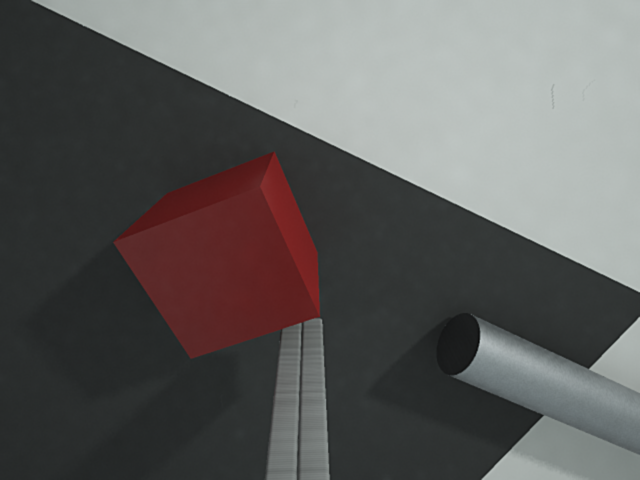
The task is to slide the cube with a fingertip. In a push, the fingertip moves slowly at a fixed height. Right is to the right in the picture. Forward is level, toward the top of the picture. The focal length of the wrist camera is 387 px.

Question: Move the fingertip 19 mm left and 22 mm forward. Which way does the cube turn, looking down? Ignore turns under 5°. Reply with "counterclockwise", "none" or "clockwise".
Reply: clockwise

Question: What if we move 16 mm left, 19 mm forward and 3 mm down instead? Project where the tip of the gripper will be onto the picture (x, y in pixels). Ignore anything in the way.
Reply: (251, 296)

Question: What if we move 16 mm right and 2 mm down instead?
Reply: (350, 343)
